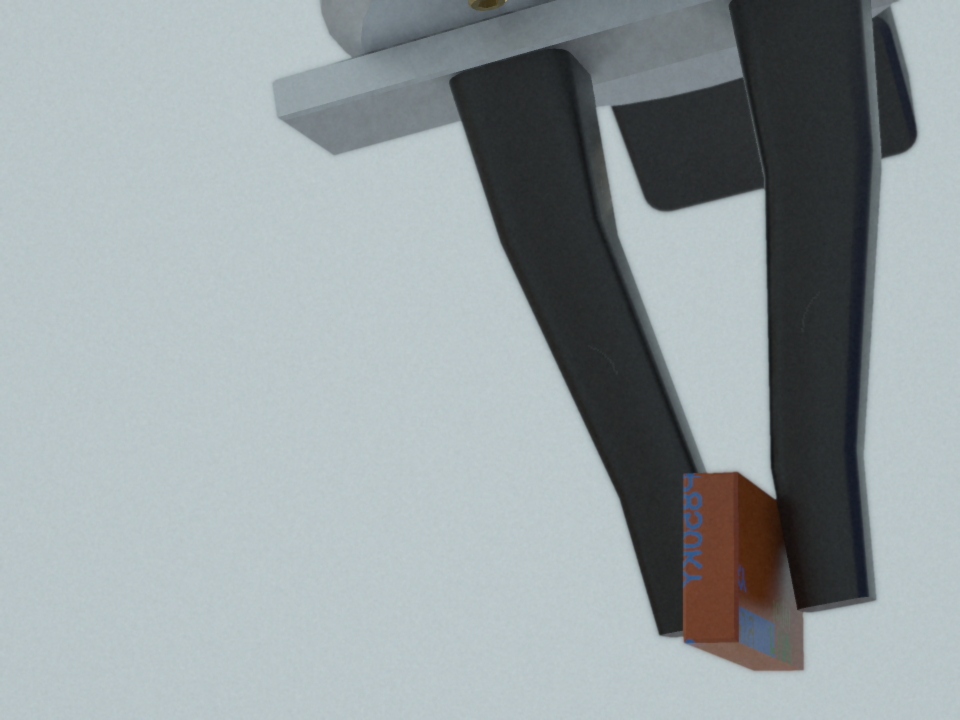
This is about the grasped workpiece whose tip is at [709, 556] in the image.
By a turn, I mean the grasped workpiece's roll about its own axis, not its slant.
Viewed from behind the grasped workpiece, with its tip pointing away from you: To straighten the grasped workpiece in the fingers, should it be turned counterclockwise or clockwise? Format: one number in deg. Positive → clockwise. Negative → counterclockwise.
10
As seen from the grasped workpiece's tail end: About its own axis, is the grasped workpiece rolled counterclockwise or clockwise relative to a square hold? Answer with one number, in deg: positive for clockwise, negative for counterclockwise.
-10
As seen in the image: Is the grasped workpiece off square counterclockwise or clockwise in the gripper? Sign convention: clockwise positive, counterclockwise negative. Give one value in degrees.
10
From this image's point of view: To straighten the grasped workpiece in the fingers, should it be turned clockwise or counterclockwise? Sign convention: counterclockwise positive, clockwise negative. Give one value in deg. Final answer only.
10
